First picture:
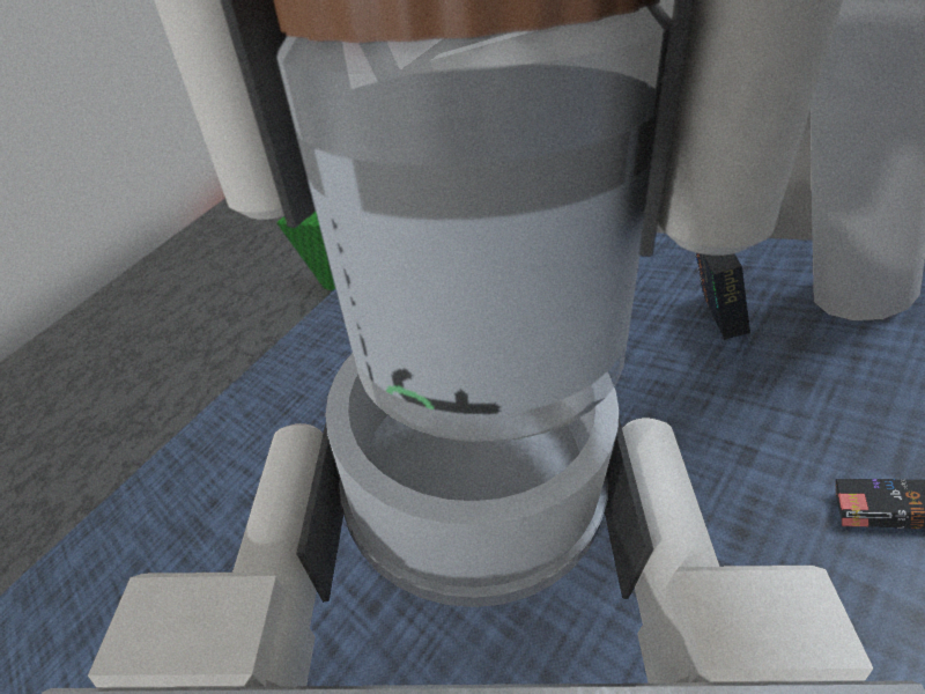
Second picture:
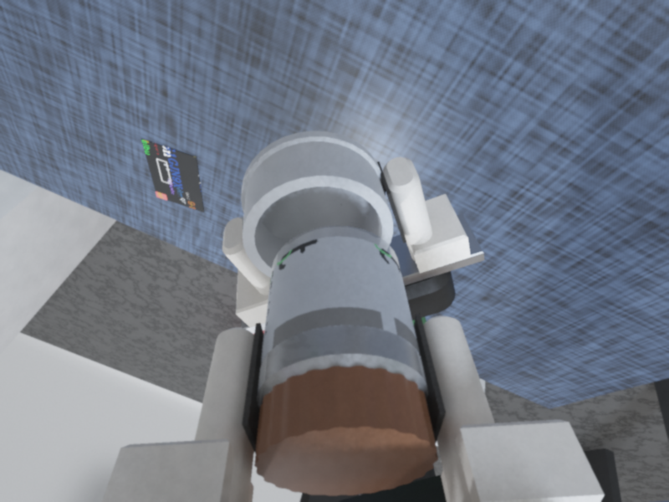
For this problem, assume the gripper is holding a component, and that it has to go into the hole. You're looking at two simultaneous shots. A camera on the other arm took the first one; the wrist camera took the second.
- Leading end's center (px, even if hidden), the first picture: (489, 353)
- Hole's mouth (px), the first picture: (471, 393)
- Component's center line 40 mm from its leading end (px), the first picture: (472, 62)
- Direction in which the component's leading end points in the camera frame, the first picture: [0.08, 0.79, 0.61]
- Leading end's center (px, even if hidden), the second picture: (335, 270)
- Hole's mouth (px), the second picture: (319, 239)
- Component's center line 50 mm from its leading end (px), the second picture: (344, 432)
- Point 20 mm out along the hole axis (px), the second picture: (325, 285)
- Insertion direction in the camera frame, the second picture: [-0.11, -0.70, 0.70]
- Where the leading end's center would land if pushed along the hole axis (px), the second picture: (331, 243)
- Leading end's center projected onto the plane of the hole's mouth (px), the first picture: (488, 408)
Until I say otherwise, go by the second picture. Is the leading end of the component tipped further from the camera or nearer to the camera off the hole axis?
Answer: Further
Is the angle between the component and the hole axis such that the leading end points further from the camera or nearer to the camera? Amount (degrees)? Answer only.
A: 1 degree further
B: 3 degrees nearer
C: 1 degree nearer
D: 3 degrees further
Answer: D
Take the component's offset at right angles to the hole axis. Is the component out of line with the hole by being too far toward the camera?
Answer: No
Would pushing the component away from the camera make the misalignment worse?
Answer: Yes
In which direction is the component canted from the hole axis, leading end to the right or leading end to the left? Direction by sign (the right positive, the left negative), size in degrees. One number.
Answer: 4
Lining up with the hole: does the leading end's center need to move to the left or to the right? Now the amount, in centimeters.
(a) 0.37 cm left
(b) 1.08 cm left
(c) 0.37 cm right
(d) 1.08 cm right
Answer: a
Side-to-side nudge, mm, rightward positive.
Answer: -3.7 mm
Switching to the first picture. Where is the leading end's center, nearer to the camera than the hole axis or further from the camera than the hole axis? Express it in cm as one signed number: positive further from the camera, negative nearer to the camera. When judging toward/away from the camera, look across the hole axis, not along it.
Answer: -0.35
